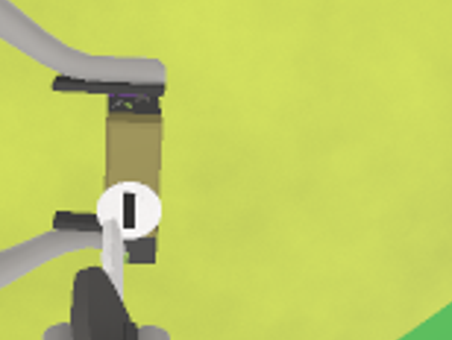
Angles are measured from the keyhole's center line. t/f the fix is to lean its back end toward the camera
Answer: true
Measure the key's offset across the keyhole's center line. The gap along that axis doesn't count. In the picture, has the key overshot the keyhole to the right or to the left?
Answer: It has overshot to the left.
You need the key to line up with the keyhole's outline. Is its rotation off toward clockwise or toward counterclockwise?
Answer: It's off toward counterclockwise.
